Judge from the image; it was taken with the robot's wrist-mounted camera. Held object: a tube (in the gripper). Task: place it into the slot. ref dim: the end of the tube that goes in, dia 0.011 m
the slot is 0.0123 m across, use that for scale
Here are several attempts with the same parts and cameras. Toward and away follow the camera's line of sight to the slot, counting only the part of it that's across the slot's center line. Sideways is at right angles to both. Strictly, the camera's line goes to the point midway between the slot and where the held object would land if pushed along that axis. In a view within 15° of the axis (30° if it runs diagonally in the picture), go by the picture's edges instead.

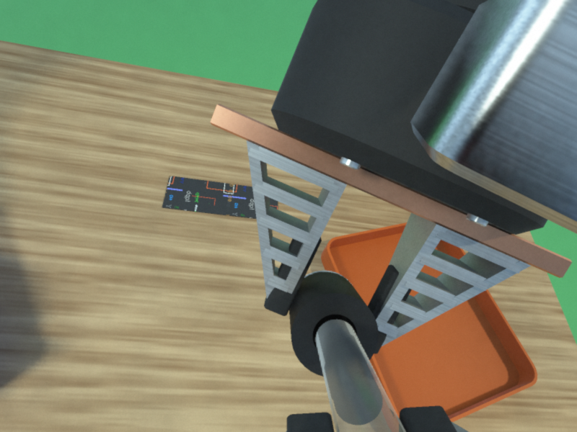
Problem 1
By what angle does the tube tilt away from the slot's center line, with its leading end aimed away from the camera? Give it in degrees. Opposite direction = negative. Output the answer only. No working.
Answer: 0
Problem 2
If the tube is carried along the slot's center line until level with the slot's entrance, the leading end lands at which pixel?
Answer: (334, 335)

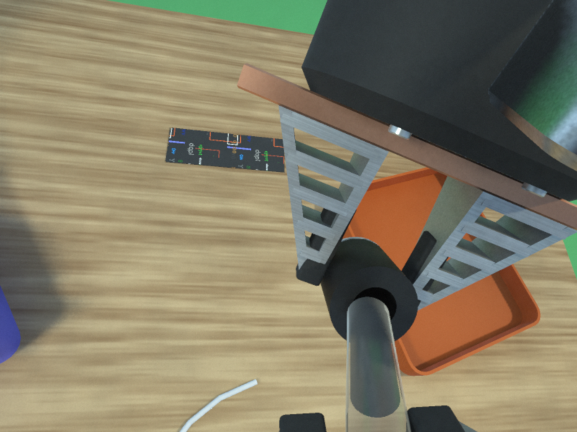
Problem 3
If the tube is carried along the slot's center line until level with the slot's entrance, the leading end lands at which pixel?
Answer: (366, 310)

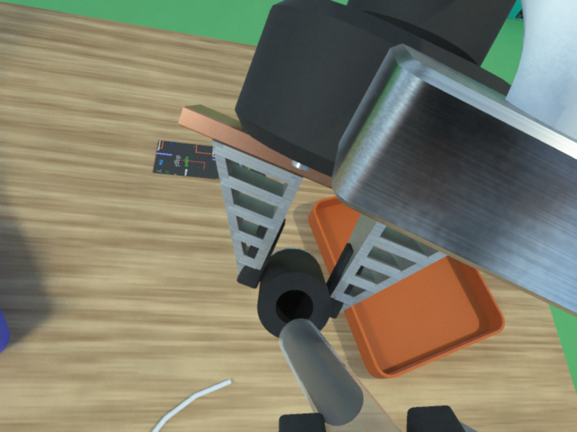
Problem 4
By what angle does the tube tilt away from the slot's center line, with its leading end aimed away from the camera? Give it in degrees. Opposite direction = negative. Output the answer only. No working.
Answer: 5
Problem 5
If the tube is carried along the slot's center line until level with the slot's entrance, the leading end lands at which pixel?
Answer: (294, 303)

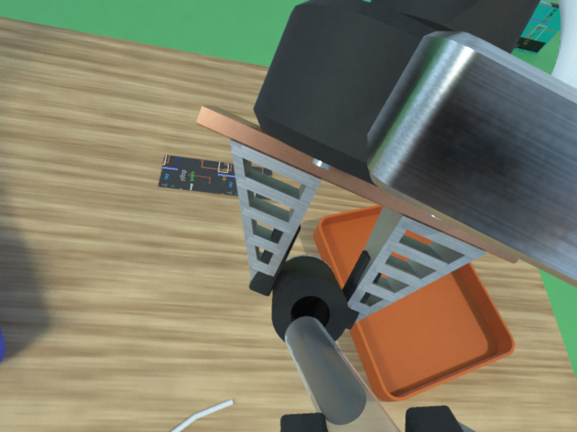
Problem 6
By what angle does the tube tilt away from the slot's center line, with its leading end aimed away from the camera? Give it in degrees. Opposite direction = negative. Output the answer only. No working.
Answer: 0
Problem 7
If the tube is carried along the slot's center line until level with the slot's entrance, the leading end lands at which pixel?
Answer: (300, 311)

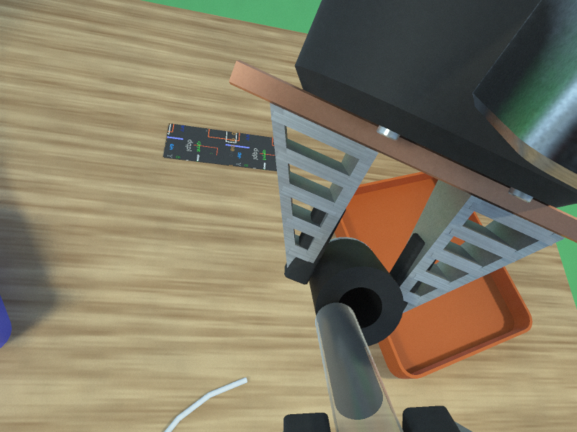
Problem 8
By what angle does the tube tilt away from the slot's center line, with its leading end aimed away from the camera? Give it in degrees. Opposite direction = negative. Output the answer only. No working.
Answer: 0
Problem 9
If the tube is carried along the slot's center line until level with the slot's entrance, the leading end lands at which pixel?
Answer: (334, 317)

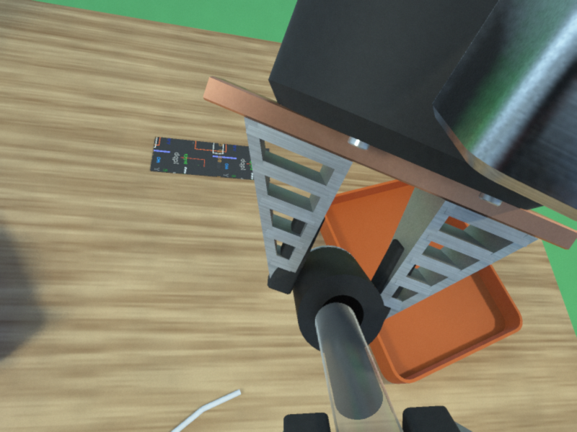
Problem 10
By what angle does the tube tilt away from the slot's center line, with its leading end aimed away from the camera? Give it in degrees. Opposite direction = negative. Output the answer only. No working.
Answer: -1
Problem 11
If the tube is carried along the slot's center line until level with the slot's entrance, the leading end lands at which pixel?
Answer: (333, 316)
